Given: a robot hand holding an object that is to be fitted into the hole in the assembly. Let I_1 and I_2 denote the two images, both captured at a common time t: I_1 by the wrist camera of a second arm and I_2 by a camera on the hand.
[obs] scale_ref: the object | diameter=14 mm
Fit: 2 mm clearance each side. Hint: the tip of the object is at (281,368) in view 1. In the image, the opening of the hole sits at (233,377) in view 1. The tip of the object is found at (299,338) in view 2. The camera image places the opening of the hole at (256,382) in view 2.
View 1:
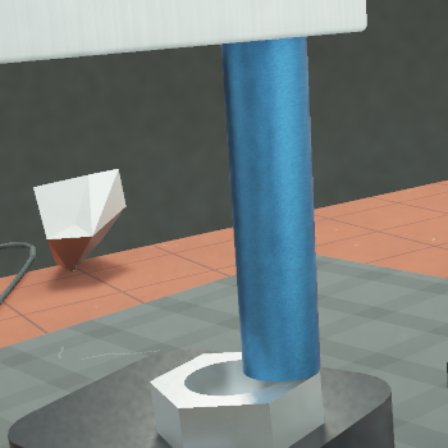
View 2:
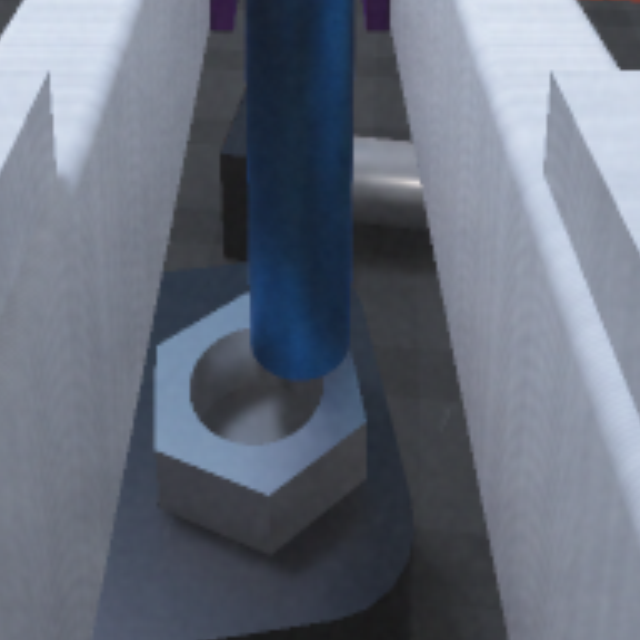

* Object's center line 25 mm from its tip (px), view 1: (274,230)
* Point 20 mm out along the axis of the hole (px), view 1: (221,269)
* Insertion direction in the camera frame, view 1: [0.10, 0.93, 0.34]
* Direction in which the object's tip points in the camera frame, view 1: [0.06, 0.95, 0.32]
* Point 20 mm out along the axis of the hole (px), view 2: (252,260)
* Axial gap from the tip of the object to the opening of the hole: 0.5 mm
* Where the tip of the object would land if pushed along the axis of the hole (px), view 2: (299,341)
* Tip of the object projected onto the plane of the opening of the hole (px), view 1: (282,371)
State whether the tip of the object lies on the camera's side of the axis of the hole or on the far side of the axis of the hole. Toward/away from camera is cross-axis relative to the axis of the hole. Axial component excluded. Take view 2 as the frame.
Far side
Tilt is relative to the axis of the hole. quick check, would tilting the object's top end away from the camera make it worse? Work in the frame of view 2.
yes
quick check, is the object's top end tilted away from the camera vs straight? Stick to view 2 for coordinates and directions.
yes
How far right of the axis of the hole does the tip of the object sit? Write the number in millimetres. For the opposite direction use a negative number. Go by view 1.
8.7
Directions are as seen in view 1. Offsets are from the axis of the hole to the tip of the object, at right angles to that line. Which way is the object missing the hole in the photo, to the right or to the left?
It's missing it to the right.
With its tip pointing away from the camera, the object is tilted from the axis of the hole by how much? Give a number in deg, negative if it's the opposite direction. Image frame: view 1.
-1
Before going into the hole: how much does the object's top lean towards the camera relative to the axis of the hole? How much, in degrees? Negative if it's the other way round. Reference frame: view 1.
-1
